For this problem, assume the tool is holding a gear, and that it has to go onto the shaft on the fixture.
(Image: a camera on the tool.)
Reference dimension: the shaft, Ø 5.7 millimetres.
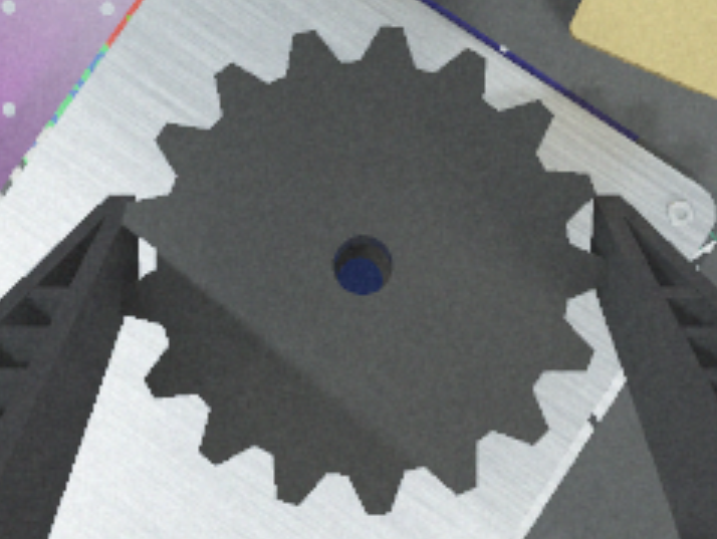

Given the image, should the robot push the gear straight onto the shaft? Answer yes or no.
Yes. It's lined up and straight, so push it straight on.
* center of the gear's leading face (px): [363, 271]
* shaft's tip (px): [359, 280]
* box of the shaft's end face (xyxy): [337, 258, 382, 302]
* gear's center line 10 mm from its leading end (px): [362, 265]
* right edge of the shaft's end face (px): [382, 280]
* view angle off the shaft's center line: 3.0 degrees

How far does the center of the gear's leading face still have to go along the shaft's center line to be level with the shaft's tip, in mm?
Can't tell exactly when looking along the axis: probably 9 to 27 mm. A look from the side would help.
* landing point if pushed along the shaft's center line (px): [363, 276]
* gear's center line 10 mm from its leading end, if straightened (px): [362, 265]
